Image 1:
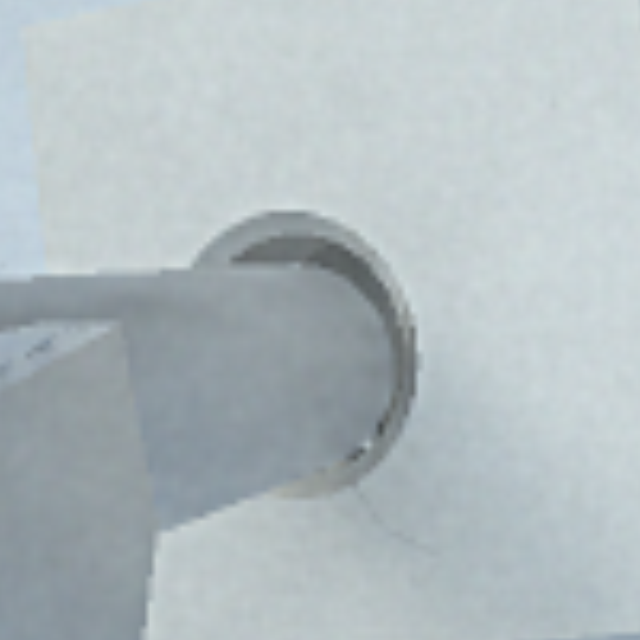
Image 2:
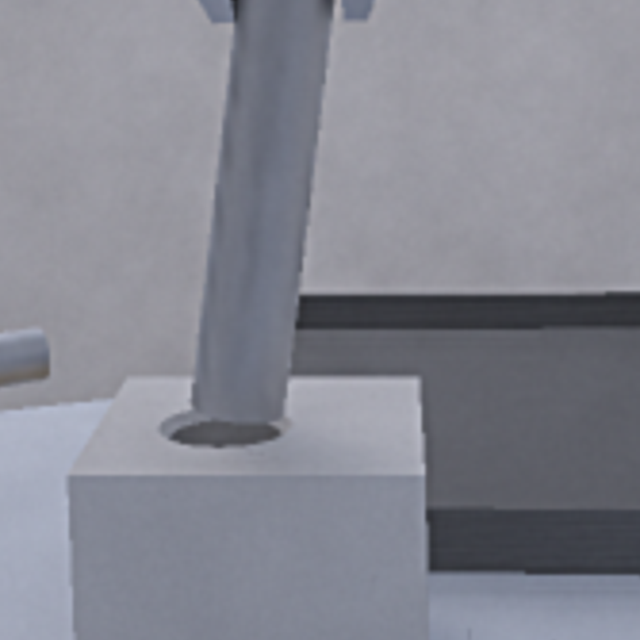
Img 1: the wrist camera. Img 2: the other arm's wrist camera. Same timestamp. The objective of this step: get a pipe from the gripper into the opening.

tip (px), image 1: (296, 368)
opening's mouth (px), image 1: (288, 355)
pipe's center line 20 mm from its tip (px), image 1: (209, 387)
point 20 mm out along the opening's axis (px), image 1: (164, 374)
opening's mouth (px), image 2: (225, 425)
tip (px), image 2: (237, 407)
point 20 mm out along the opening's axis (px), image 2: (221, 306)
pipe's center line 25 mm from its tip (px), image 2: (255, 259)
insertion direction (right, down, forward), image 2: [0.03, 1.00, 0.07]
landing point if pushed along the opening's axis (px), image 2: (238, 427)
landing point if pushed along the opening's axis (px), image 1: (315, 365)
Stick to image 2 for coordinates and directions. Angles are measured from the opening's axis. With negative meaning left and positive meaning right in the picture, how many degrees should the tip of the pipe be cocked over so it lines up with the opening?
8°
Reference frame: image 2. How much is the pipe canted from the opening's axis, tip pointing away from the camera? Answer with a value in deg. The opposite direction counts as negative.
2
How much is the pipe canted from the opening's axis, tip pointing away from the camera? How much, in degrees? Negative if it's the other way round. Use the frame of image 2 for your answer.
2
